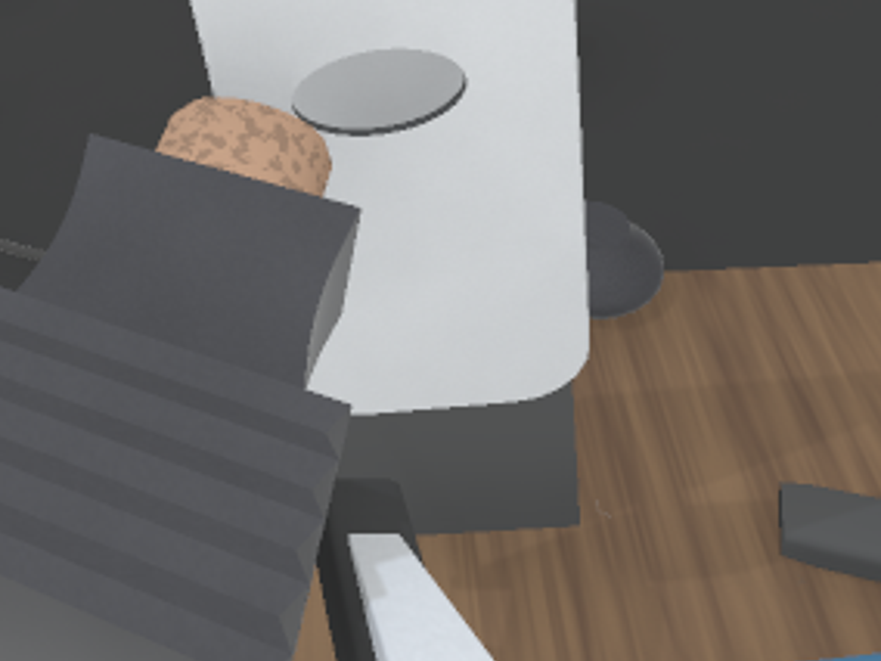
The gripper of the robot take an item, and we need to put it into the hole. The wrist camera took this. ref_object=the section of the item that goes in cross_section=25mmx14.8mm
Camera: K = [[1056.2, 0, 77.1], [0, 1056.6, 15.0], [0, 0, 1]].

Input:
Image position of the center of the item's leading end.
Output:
[253, 131]

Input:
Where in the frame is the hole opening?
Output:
[377, 93]

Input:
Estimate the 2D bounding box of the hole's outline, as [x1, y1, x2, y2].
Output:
[291, 48, 466, 136]

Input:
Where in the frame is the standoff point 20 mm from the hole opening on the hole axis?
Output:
[397, 179]

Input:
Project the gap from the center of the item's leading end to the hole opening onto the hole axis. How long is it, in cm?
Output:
0.44 cm

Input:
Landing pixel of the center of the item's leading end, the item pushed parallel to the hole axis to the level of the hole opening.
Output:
[252, 113]

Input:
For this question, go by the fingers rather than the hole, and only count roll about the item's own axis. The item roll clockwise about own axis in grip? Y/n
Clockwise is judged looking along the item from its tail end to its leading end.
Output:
no

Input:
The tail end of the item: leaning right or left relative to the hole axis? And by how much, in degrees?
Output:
left, 19°

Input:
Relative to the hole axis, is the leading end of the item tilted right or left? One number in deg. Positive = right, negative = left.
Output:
19

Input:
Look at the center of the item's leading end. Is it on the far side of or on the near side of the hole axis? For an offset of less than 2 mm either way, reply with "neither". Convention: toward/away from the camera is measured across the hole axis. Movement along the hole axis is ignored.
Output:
neither

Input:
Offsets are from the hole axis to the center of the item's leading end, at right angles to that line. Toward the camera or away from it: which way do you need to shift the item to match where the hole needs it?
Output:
Toward

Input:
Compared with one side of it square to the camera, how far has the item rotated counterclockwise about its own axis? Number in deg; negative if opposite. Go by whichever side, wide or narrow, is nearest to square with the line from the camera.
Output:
11

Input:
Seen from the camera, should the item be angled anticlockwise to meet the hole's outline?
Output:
Yes

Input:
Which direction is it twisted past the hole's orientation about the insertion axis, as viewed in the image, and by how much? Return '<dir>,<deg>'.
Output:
clockwise,14

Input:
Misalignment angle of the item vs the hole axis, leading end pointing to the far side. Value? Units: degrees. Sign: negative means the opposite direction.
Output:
-9

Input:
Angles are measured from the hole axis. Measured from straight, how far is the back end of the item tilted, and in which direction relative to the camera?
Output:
9°, away from the camera
